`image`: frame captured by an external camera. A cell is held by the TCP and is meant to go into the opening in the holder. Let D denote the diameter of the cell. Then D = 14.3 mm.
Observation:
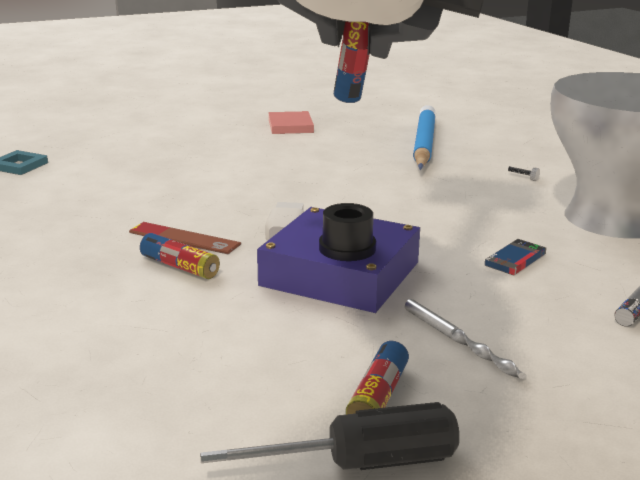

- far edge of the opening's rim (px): (348, 206)
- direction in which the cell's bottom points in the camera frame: [-0.13, 0.74, 0.66]
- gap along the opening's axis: 61.9 mm
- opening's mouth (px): (348, 212)
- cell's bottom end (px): (347, 95)
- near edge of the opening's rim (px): (348, 217)
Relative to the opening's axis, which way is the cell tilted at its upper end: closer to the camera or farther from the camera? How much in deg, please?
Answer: closer, 16.9°
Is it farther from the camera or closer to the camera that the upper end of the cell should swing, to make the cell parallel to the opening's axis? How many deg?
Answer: farther, 16.9°
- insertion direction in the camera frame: [-0.01, 0.91, 0.42]
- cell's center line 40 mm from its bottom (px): (360, 23)
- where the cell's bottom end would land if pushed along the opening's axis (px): (344, 209)
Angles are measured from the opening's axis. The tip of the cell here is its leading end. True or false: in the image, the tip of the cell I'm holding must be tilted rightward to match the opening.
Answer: True
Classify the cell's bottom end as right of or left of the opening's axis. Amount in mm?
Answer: left, 1.8 mm
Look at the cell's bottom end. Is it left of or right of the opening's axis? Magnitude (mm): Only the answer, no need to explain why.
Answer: left, 1.8 mm
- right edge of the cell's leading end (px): (361, 97)
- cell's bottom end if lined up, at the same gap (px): (350, 97)
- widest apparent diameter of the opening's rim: 28 px
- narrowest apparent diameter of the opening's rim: 11 px
